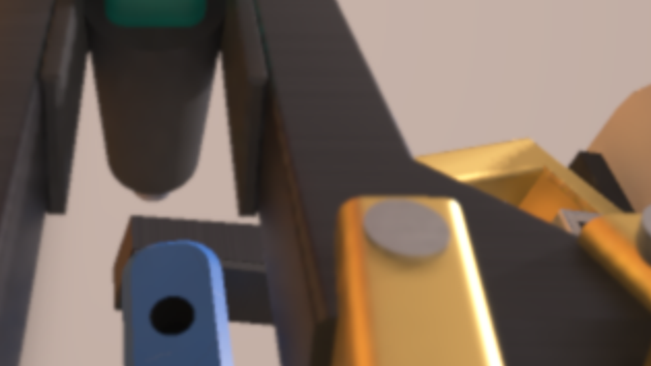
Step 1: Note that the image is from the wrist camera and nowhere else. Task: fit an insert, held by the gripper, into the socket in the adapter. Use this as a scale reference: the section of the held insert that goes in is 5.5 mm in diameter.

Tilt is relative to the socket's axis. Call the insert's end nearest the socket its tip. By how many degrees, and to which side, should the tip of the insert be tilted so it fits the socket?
5° to the right

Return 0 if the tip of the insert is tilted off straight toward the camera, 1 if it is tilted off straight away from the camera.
1

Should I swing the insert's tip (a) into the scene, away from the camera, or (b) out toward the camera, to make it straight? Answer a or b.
b

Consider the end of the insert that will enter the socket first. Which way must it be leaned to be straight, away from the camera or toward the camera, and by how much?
Toward the camera, 10°

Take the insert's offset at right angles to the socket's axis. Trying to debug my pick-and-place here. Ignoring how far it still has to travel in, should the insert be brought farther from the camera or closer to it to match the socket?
Closer

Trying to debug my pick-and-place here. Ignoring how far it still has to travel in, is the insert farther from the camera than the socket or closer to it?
Farther

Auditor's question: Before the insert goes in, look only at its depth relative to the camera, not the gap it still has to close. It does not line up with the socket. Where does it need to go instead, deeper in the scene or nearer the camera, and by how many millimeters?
Nearer the camera, 6 mm
